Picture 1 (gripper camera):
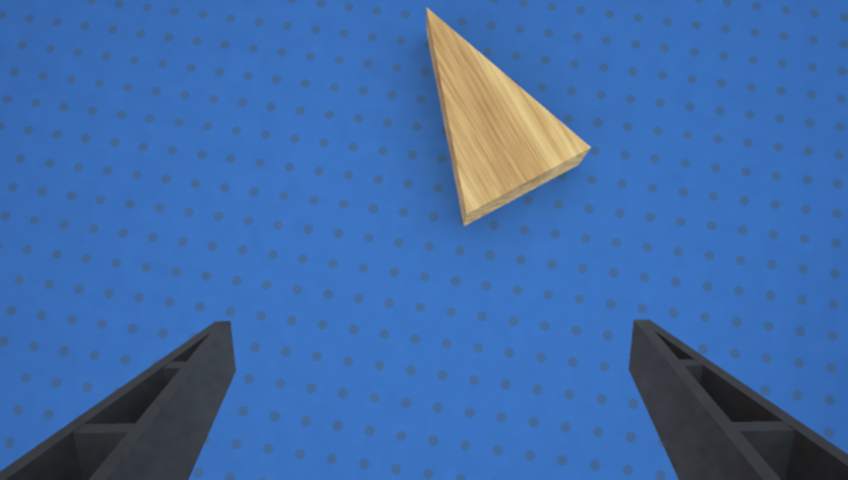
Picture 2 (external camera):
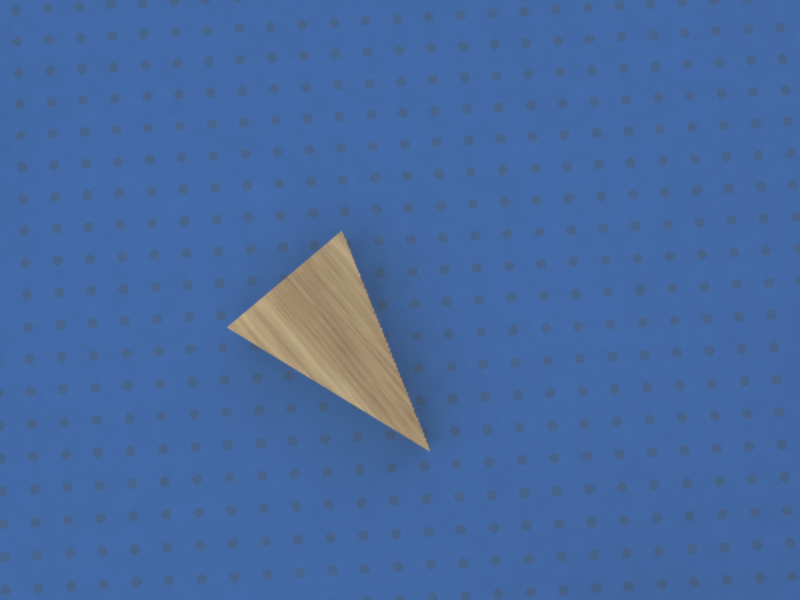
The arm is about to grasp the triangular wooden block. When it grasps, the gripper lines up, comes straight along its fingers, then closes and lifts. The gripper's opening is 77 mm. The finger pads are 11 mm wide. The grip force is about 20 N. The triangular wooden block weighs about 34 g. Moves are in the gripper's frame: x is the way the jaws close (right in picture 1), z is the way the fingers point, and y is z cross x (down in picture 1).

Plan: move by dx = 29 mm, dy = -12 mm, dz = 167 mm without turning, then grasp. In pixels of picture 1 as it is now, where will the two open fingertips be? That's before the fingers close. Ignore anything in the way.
[406, 129] and [591, 128]

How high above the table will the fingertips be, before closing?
13 mm

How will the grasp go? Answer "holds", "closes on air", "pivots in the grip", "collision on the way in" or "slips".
holds

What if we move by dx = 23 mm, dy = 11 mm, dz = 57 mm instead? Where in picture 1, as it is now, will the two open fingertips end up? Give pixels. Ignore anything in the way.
[375, 282] and [653, 281]

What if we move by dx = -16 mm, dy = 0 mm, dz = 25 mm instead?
[195, 294] and [532, 293]
